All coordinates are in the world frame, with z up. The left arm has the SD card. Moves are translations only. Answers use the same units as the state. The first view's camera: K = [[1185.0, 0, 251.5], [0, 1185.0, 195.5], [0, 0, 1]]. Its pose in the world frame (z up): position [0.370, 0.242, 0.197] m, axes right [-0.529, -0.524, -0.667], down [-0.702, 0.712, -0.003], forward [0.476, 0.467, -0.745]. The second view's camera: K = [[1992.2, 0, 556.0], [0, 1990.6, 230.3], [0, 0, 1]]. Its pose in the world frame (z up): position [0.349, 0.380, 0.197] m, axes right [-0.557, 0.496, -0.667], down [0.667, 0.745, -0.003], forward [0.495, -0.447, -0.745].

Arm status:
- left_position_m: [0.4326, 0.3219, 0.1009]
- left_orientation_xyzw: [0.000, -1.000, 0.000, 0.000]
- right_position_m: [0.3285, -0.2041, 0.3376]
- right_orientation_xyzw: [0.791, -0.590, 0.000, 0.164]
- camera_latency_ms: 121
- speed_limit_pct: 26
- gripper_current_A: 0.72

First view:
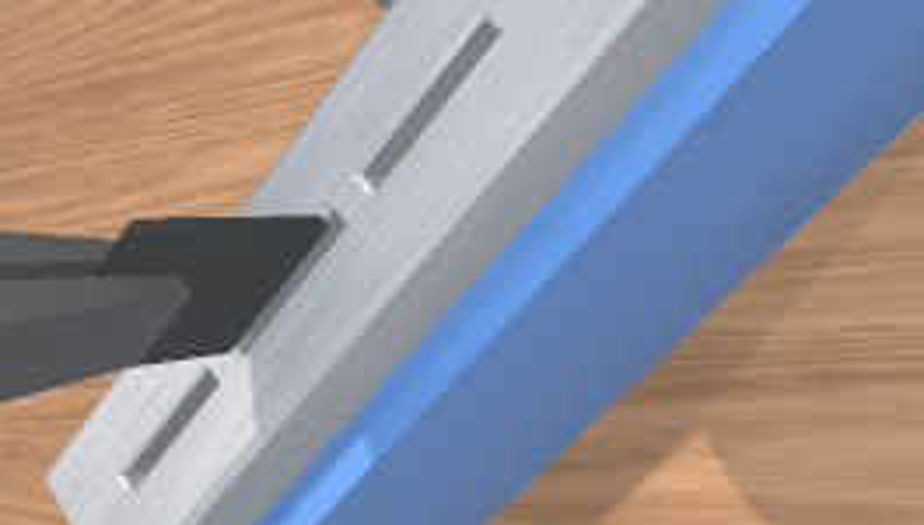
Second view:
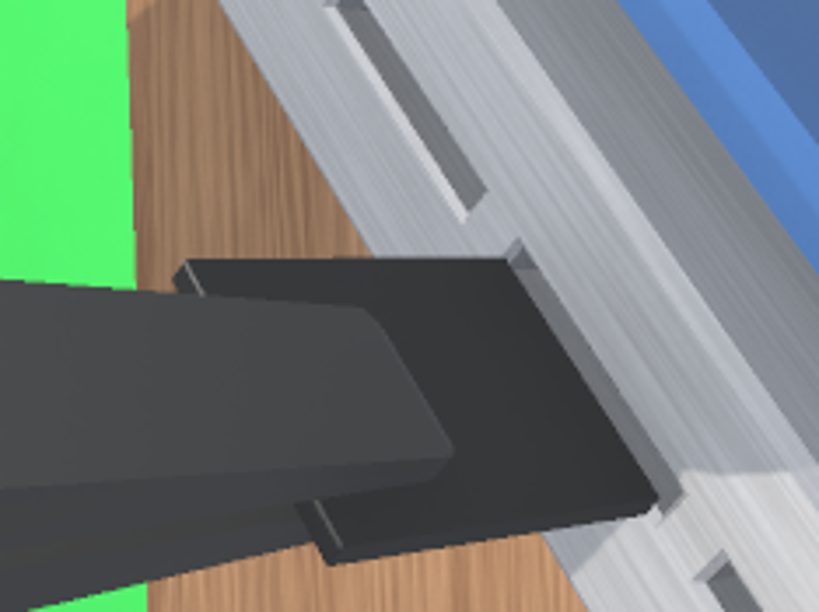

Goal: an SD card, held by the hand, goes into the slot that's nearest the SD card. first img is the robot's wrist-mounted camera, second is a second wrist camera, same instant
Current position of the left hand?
[0.4326, 0.3219, 0.1009]
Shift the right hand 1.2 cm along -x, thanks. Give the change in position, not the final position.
[-0.0120, 0.0000, 0.0000]
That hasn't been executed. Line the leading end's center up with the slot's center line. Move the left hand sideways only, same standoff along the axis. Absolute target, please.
[0.4326, 0.3216, 0.1009]
